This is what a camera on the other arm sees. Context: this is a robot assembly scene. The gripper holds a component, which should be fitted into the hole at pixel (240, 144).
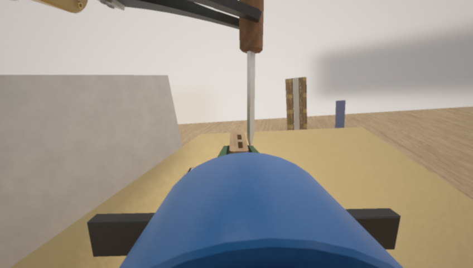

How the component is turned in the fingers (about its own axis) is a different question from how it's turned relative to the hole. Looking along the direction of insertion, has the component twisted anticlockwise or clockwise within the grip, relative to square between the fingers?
clockwise

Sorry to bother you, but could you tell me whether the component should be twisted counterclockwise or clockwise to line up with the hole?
Counterclockwise

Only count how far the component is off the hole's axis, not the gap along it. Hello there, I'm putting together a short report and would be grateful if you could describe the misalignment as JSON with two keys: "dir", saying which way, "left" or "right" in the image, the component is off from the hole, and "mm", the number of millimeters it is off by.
{"dir": "right", "mm": 8.6}
